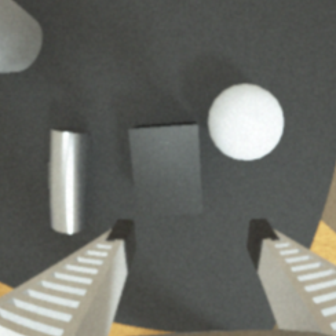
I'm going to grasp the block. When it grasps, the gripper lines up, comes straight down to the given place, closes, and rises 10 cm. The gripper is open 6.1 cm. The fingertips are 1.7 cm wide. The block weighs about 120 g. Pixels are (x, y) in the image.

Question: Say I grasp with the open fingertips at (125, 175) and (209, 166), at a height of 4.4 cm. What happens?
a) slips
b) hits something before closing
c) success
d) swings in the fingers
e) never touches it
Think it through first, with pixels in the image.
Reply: Way in: clear.
Between the pads: nothing. They close 0.5 cm short of it.
Answer: e
